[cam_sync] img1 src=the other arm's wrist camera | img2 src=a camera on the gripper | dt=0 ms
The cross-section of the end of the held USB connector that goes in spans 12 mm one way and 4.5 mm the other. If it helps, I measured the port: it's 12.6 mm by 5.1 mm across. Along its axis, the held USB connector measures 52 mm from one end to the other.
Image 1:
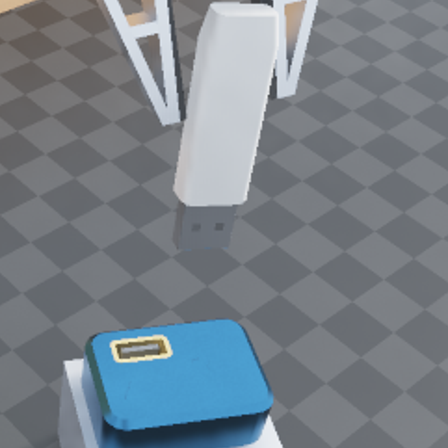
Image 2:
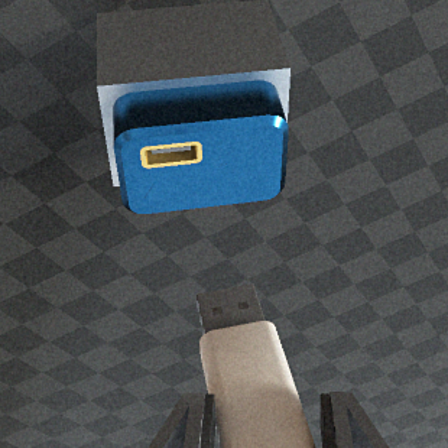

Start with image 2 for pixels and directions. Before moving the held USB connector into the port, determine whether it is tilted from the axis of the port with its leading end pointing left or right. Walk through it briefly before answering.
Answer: Leading end at (225, 296)
30 mm back along its center line: (259, 420)
If it were straight, that would be at (248, 441)
The difference has a component of 12.9 px right
At about 5.77 px/mm, that's 12.9 / 5.77 = 2.2 mm
Its tail end leans asin(2.2 / 30) = 4° that way, so its leading end points left
Final answer: left

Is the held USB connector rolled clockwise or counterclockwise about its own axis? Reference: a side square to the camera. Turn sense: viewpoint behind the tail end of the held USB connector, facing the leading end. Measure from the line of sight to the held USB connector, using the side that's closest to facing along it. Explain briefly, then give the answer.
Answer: Across its leading end, its midline runs from (196, 301) to (253, 290)
Square to the camera, that would run from (197, 304) to (253, 287)
So it's rolled about 9° clockwise
Final answer: clockwise

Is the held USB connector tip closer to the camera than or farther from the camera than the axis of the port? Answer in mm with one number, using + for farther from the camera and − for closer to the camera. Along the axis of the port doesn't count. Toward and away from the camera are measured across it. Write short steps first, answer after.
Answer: Image 2: leading end at (225, 296), port at (171, 154)
Image 1: leading end at (200, 244), port at (141, 349)
Let g be the gap along the axis, d the offset away from image 2's camera, and s the offset to the right in image 2
s ≈ 7.7 mm
In image 2 it looks 30.3 mm out along the axis: 0.71 g + 0.71 d - 0.02 s = 30.3
In image 1 it looks 25.0 mm out along the axis: 0.65 g - 0.69 d + 0.32 s = 25.0
Solving: g = 38.9 mm, d = 4.0 mm
Final answer: 4.0

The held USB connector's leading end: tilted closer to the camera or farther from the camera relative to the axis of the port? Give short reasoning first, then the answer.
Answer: If it were straight, the held USB connector would be seen about 56° from end-on
It's seen about 45° from end-on
Its tail end leans 56 - 45 = 11° closer to the camera, so its leading end points farther from the camera
Final answer: farther

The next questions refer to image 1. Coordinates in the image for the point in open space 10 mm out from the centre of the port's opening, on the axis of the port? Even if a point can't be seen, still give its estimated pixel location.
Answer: (145, 322)

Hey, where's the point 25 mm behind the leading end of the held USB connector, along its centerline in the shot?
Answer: (219, 141)

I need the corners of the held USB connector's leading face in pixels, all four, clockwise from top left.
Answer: (171, 239), (222, 237), (229, 248), (177, 250)

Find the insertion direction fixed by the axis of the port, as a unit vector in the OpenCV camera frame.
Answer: [-0.06, 0.68, 0.73]

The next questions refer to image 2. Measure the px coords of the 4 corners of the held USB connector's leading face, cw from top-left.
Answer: (196, 293), (253, 282), (253, 298), (197, 309)

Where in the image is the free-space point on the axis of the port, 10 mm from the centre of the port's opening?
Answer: (175, 185)

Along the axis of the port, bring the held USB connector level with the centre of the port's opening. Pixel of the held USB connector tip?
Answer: (204, 162)

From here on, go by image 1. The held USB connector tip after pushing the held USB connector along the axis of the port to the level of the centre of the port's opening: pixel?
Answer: (175, 357)
